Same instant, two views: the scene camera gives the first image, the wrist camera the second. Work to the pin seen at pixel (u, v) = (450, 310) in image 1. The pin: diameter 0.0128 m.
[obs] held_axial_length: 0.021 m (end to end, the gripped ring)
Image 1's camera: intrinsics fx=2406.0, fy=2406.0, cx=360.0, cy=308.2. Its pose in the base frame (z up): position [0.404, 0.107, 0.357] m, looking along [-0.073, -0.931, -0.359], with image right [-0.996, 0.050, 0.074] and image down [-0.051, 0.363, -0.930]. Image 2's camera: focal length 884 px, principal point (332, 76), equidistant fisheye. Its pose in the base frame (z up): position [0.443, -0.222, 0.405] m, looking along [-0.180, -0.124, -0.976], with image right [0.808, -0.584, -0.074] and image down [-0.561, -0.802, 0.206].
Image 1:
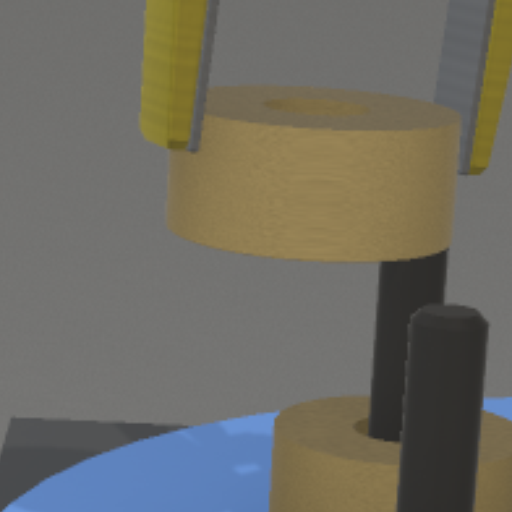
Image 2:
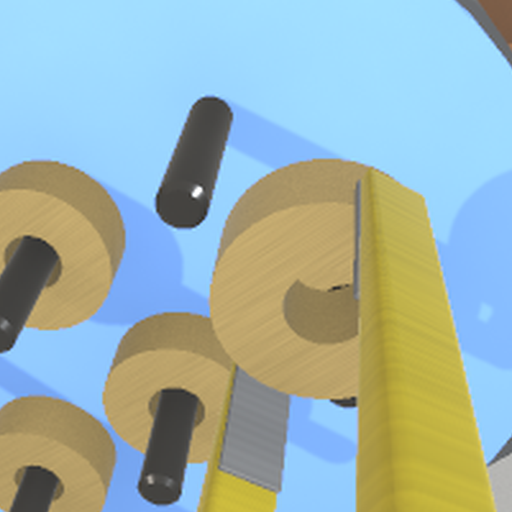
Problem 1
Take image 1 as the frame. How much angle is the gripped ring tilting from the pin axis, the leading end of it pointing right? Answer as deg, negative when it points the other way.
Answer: 0
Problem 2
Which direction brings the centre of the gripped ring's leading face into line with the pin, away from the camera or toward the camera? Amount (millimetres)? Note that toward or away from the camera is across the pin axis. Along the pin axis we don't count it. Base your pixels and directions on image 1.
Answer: toward, 25.0 mm
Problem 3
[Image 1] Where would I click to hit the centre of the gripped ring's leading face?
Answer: (309, 232)
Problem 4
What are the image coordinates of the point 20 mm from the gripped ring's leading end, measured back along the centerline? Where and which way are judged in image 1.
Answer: (316, 115)
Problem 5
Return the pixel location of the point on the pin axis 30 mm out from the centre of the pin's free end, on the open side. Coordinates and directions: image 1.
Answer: (464, 125)
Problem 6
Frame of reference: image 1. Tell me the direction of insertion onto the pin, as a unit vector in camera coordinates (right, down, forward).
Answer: [-0.07, 0.97, 0.22]
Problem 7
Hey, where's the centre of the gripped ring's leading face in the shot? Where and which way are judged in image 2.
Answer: (327, 256)
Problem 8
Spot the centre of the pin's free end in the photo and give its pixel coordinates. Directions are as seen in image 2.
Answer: (180, 208)
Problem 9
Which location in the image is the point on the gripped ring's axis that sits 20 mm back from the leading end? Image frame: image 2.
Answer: (327, 304)
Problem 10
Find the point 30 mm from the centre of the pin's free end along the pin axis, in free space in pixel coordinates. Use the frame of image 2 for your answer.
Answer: (159, 276)
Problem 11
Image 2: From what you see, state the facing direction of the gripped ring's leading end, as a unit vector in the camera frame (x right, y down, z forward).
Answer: [-0.01, -0.32, 0.95]
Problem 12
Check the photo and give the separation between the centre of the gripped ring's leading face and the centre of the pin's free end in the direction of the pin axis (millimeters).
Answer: 6.2 mm
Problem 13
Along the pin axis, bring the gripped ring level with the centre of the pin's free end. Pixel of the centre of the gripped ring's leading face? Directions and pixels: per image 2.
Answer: (327, 242)
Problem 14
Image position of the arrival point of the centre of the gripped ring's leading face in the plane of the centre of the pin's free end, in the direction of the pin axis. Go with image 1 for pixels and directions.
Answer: (306, 267)
